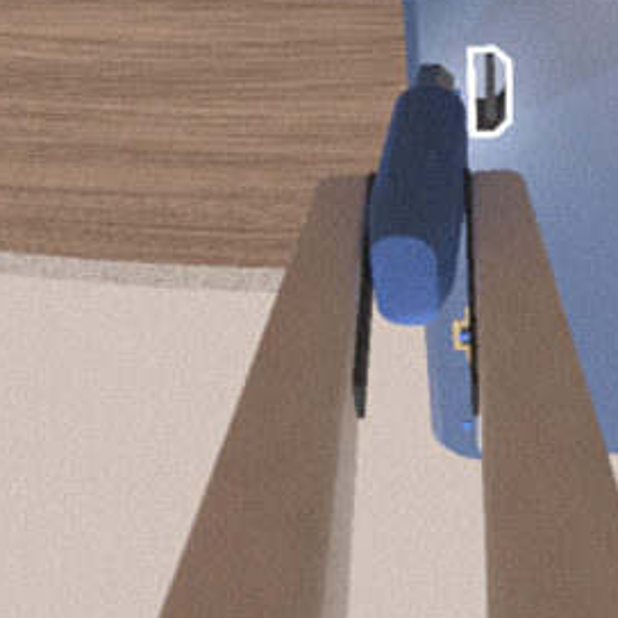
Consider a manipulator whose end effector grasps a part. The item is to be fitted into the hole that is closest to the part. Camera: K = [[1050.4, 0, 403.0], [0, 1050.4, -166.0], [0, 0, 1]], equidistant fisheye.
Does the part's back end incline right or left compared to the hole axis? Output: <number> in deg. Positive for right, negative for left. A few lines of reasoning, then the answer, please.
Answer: Tip at (439, 105)
30 mm back along its center line: (412, 244)
If it were straight, that would be at (433, 250)
The difference has a component of 21.1 px left
At about 8.64 px/mm, that's 21.1 / 8.64 = 2.4 mm
Its back end leans asin(2.4 / 30) = 5° that way, so its tip points right
Answer: -5
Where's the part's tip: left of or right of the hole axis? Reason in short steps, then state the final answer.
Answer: Tip at (439, 105), hole at (490, 92)
Gap along the axis ≈ 3.1 mm
Pushed straight in, it lands at (439, 92)
Its miss has a component of 50.9 px left
Scale that way ≈ 7.04 px/mm
Offset = 50.9 / 7.04 = 7.2 mm
Answer: left
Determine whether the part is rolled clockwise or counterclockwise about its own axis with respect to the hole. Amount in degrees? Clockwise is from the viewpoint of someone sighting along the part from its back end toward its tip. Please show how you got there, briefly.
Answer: Across its tip, its midline runs from (423, 104) to (455, 105)
Matched to the hole, that would run from (423, 104) to (455, 105)
So it's rolled about 0°
Answer: 0 deg
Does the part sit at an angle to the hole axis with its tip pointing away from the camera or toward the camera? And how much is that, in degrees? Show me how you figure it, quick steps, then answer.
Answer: If it were straight, the part would be seen about 35° from end-on
It's seen about 34° from end-on
Its back end leans 35 - 34 = 1° toward the camera, so its tip points away from the camera
Answer: away, 1 deg
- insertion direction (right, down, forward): [0.05, -0.35, 0.94]
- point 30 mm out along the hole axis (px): (495, 233)
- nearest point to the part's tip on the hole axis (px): (491, 105)
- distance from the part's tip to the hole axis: 7.2 mm
